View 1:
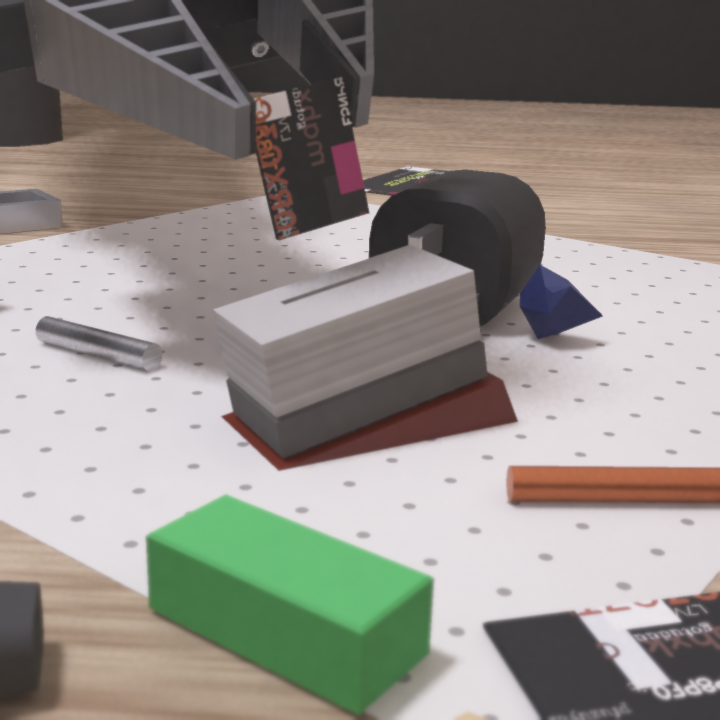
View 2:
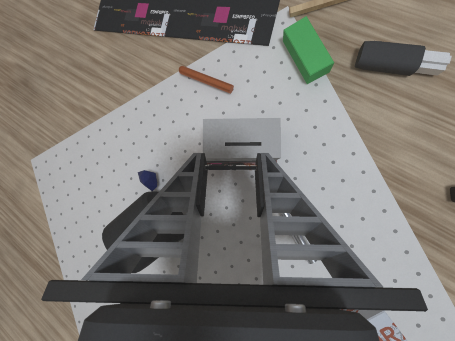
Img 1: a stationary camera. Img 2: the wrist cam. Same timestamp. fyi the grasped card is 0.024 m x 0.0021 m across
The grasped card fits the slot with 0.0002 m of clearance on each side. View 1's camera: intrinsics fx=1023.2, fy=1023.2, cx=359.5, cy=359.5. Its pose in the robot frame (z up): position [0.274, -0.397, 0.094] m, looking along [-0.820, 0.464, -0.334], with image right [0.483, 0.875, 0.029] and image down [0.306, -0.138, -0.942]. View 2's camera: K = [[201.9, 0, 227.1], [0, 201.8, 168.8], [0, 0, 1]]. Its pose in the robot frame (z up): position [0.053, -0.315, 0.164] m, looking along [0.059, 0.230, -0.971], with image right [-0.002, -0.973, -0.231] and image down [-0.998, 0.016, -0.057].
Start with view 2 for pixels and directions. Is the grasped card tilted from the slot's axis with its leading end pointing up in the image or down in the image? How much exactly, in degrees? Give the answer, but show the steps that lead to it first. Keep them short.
Leading end at (231, 164)
30 mm back along its center line: (230, 167)
If it were straight, that would be at (231, 159)
The difference has a component of 8.0 px down in the image
At about 2.13 px/mm, that's 8.0 / 2.13 = 3.8 mm
Its rear end leans asin(3.8 / 30) = 7° that way, so its leading end points up in the image
So: Up, 7°

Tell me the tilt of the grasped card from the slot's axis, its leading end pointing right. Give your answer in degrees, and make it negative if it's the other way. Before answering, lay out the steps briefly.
Leading end at (231, 164)
30 mm back along its center line: (230, 167)
If it were straight, that would be at (231, 159)
The difference has a component of 0.2 px left
At about 2.13 px/mm, that's 0.2 / 2.13 = 0.1 mm
Its rear end leans asin(0.1 / 30) = 0° that way
So: 0

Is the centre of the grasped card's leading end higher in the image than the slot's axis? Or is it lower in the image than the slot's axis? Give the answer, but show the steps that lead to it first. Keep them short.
Leading end at (231, 164), slot at (243, 144)
Gap along the axis ≈ 9.1 mm
Pushed straight in, it lands at (232, 165)
Its miss has a component of 21.8 px down in the image
Scale that way ≈ 1.5 px/mm
Offset = 21.8 / 1.5 = 14.5 mm
So: Lower
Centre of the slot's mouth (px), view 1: (330, 287)
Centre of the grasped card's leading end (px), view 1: (323, 226)
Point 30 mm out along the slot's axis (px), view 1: (308, 156)
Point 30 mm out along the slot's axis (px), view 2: (245, 133)
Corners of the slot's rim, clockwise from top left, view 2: (224, 142), (261, 142), (261, 145), (224, 146)
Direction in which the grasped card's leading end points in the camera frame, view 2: [0.04, -0.07, 1.00]
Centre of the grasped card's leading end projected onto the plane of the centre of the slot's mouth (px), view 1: (329, 262)
